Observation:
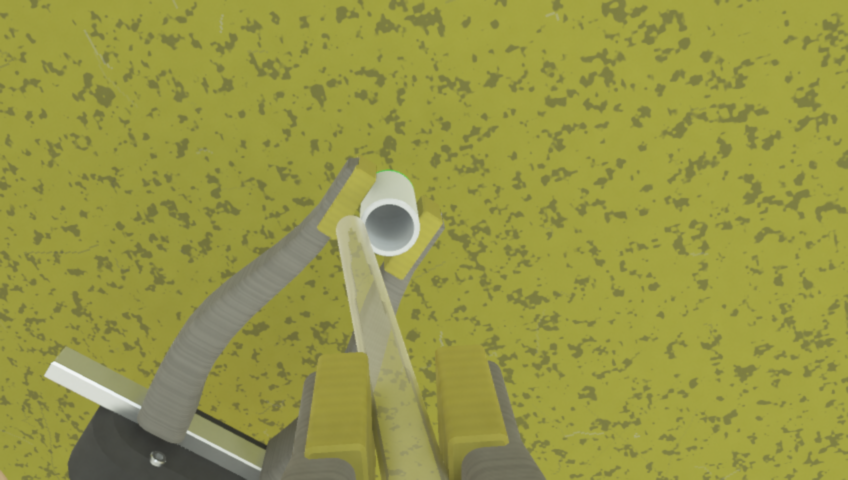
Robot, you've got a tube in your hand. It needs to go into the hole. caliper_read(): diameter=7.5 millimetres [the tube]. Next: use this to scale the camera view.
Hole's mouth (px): [389, 228]
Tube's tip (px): [350, 229]
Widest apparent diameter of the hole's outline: 50 px
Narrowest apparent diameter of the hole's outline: 47 px
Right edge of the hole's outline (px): [414, 228]
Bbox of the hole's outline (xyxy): [364, 204, 414, 251]
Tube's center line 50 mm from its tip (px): [366, 292]
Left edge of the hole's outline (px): [364, 227]
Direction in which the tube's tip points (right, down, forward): [-0.15, -0.26, 0.95]
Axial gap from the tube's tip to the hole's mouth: 3.1 mm
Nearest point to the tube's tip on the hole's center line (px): [389, 231]
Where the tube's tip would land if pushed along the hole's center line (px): [351, 226]

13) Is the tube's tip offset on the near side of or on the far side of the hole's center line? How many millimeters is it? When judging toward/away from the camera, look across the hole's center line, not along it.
Near side, 0.1 mm

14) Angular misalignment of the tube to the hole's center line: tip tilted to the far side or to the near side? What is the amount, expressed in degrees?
Far side, 4°

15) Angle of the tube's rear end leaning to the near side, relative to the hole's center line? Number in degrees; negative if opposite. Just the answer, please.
4

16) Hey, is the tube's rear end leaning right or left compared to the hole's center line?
Right

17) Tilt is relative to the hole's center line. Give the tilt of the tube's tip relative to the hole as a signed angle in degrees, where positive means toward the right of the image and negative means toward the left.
-5°
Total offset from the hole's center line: 10.0 mm
